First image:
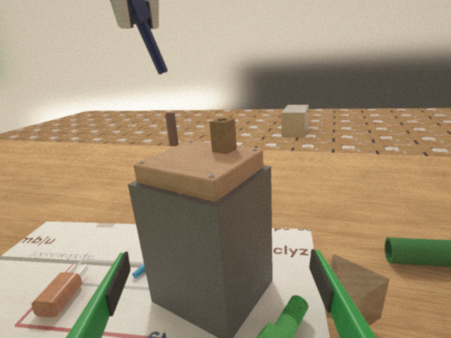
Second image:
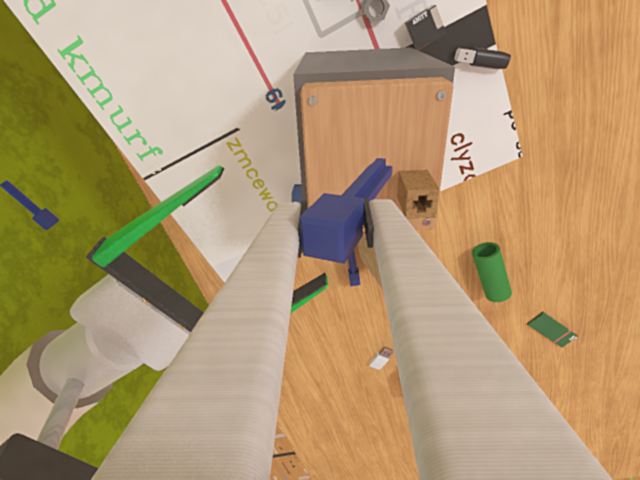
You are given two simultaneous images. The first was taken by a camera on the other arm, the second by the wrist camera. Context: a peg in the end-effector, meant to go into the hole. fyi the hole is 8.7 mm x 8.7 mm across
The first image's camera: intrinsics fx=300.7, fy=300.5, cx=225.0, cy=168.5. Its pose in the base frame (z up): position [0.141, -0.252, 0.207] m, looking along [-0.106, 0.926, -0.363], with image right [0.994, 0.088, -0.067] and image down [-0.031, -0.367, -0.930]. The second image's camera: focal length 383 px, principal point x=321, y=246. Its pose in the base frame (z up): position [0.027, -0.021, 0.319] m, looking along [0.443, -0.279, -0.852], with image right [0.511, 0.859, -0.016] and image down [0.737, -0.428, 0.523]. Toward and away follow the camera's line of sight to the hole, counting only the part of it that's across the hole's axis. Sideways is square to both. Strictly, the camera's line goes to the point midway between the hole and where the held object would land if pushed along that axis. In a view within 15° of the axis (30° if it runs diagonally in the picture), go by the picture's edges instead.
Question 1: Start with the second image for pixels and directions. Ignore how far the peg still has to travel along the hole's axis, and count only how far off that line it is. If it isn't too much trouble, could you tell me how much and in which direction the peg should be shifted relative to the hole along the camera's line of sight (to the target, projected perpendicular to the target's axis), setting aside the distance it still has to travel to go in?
39.3 mm away from the camera
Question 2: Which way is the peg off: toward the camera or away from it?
Toward the camera, 39.3 mm.
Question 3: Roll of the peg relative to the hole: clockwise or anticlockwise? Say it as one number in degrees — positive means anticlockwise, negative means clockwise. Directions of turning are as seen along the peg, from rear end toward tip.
0
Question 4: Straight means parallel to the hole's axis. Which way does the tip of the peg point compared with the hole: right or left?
Right
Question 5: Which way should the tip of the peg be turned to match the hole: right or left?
Left
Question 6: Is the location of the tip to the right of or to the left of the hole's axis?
Left
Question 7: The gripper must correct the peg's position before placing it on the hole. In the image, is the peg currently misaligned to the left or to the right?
To the left
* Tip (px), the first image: x=163, y=72
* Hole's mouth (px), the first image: x=222, y=119
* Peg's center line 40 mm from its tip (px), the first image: x=137, y=14
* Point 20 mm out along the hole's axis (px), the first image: x=220, y=93
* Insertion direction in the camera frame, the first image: [0.07, 0.93, 0.36]
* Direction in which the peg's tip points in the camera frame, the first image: [0.28, 0.74, 0.62]
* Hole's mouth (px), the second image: x=422, y=204
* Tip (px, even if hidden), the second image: x=381, y=168
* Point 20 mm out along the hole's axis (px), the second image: x=432, y=225
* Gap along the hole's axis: 38.1 mm
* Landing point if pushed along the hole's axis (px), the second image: x=370, y=136
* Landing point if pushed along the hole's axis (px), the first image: x=170, y=123
